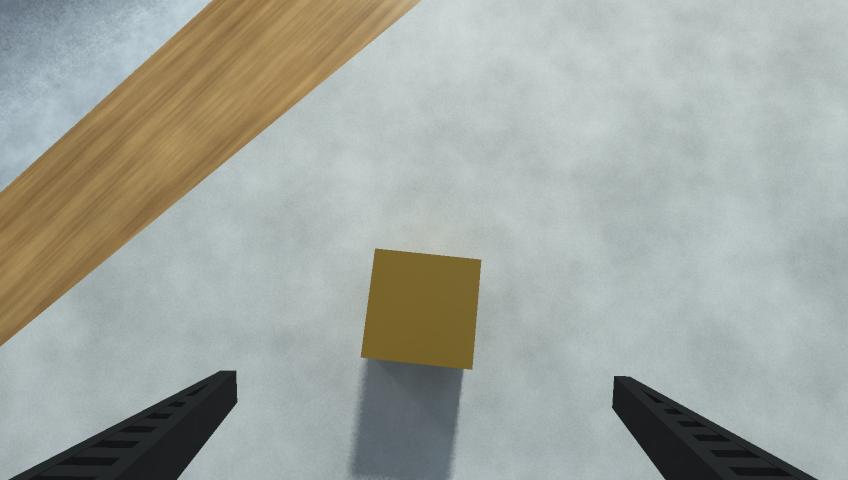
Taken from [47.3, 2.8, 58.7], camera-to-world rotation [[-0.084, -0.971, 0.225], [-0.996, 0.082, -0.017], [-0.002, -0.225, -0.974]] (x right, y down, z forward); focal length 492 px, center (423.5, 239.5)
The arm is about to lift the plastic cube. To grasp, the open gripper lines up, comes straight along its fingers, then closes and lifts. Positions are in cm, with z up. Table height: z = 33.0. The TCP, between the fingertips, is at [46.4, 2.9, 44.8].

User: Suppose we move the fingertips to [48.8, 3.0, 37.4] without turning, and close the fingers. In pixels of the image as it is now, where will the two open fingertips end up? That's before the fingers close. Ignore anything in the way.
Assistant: [297, 317] and [535, 321]

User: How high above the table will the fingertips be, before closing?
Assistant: 4.4 cm

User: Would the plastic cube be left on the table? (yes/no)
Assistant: no

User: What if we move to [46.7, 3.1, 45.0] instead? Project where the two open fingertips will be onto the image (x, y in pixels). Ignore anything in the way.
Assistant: [225, 375] and [606, 381]

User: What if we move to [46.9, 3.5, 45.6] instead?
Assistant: [199, 372] and [597, 378]

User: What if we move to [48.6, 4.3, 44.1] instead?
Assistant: [196, 310] and [543, 315]

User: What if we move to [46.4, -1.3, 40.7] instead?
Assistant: [397, 368] and [687, 372]

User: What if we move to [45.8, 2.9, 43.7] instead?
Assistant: [250, 403] and [602, 409]

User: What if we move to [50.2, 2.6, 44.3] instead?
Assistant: [252, 254] and [594, 258]

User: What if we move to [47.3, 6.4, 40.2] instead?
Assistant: [187, 361] and [467, 365]

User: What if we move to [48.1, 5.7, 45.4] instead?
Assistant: [122, 330] and [504, 335]
